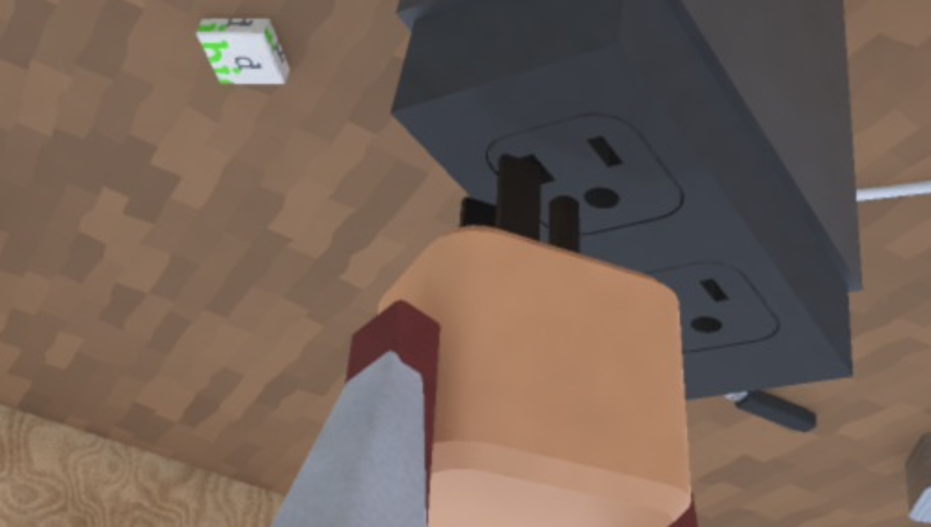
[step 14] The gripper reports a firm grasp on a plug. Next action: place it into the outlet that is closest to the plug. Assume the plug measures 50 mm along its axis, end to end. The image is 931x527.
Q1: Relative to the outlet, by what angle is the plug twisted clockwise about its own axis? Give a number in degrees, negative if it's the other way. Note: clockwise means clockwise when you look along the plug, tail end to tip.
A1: -31

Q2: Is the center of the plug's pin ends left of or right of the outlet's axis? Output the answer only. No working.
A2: left

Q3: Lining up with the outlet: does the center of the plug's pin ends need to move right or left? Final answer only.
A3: right

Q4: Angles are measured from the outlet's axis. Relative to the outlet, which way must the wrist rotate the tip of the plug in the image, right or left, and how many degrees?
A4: Right, 6 degrees

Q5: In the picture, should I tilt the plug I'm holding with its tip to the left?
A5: No

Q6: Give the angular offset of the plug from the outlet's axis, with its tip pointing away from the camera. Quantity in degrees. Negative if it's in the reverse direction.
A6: -1

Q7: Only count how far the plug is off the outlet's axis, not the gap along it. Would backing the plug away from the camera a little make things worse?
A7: No
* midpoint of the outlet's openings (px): (585, 178)
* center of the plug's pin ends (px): (530, 191)
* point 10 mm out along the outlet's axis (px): (579, 227)
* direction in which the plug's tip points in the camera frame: [0.02, -0.80, 0.60]
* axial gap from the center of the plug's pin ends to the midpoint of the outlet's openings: 12.7 mm
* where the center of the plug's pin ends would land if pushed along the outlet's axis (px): (540, 127)
